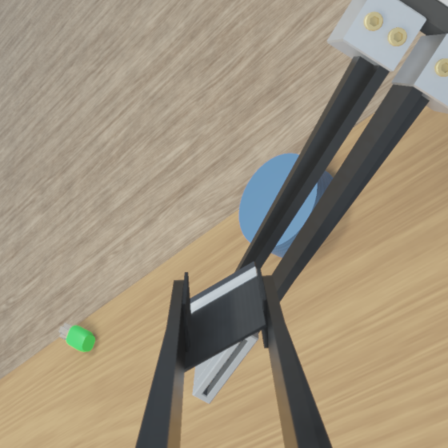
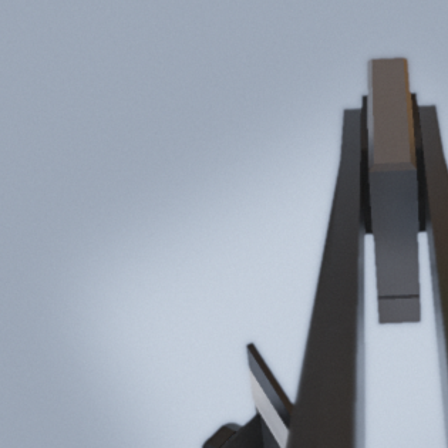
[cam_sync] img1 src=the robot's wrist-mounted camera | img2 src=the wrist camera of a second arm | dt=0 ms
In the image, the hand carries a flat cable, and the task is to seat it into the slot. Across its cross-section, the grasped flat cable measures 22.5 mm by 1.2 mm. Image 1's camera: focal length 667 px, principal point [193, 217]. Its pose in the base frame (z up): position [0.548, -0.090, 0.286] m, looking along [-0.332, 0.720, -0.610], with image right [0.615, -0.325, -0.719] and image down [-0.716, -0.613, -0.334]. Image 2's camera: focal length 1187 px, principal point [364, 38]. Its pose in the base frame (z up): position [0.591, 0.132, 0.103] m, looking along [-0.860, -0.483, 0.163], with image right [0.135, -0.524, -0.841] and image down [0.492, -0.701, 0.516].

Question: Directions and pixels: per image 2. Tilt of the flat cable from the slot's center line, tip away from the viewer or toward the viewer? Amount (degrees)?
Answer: away, 5°
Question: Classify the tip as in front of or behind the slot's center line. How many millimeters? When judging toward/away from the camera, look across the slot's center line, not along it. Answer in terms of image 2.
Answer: in front, 22.8 mm
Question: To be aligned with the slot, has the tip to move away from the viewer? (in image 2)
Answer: yes
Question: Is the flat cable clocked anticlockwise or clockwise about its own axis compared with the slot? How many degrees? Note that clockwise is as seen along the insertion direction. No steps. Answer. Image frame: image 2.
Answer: clockwise, 26°
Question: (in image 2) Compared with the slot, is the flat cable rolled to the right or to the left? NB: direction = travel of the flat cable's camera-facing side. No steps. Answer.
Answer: right
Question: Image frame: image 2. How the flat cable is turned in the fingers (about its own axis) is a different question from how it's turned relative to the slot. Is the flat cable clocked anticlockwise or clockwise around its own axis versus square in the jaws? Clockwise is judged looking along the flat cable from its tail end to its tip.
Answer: anticlockwise
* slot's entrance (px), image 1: [224, 368]
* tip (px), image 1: [220, 282]
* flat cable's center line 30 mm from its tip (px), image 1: [222, 334]
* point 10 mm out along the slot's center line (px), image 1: [224, 389]
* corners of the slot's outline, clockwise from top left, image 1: [243, 339], [248, 341], [207, 396], [202, 394]
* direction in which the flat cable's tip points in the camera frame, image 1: [0.02, -0.31, 0.95]
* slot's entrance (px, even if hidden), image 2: [396, 260]
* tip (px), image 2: [280, 391]
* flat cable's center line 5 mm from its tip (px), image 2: [283, 420]
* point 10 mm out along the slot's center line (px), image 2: [399, 310]
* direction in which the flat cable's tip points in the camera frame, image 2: [-0.05, -0.90, -0.43]
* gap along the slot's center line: 1.0 mm
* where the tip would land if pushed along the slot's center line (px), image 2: [279, 386]
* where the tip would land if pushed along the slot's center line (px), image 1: [220, 281]
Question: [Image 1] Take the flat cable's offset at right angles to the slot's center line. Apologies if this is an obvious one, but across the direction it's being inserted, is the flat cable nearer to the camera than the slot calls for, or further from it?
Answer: nearer
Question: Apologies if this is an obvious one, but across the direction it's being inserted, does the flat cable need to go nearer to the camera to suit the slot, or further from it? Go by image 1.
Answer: further
